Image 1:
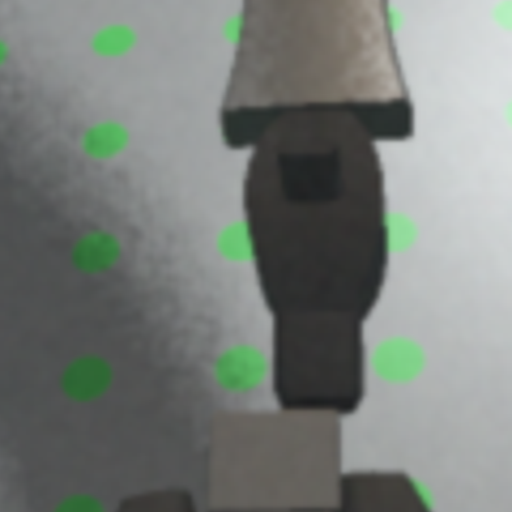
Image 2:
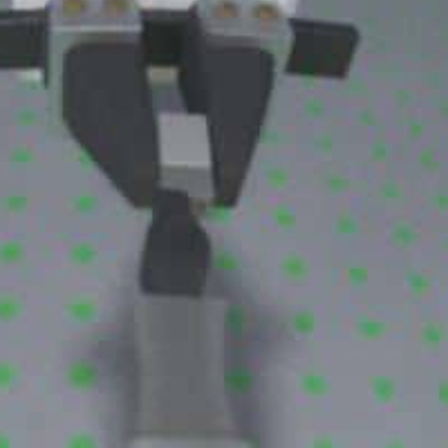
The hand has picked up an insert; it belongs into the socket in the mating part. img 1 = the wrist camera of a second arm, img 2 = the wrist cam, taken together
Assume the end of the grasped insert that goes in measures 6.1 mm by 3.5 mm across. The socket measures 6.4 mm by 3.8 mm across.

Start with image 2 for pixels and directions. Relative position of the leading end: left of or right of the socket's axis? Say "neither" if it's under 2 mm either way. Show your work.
Leading end at (170, 195), socket at (186, 207)
Gap along the axis ≈ 0.1 mm
Pushed straight in, it lands at (170, 194)
Its miss has a component of 15.1 px left
Scale that way ≈ 6.04 px/mm
Offset = 15.1 / 6.04 = 2.5 mm
=> left

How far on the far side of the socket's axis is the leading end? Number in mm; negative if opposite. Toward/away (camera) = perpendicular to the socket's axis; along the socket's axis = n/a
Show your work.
Image 2: leading end at (170, 195), socket at (186, 207)
Image 1: leading end at (319, 406), socket at (276, 429)
Let g be the gap along the axis, d the offset away from image 2's camera, and s the offset to the right in image 2
s ≈ -2.5 mm
In image 2 it looks -2.3 mm out along the axis: 0.69 g + 0.72 d + 0.01 s = -2.3
In image 1 it looks 1.5 mm out along the axis: 0.89 g - 0.45 d + 0.05 s = 1.5
Solving: g = 0.2 mm, d = -3.3 mm
=> -3.3

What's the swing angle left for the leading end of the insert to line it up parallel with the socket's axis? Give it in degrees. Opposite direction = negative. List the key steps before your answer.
Leading end at (170, 195)
30 mm back along its center line: (178, 337)
If it were straight, that would be at (178, 337)
The difference has a component of 0.0 px left
At about 7.09 px/mm, that's 0.0 / 7.09 = 0.0 mm
Its back end leans asin(0.0 / 30) = 0° that way
=> 0

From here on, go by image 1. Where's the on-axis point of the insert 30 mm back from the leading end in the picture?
(316, 68)

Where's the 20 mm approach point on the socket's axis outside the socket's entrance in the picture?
(278, 194)

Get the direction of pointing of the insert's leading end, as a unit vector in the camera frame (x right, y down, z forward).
[0.00, 0.94, -0.33]

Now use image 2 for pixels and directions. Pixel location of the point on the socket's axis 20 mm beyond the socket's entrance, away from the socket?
(193, 296)

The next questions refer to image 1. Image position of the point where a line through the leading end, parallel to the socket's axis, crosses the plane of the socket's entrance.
(319, 408)

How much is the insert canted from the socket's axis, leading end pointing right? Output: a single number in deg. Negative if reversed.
0
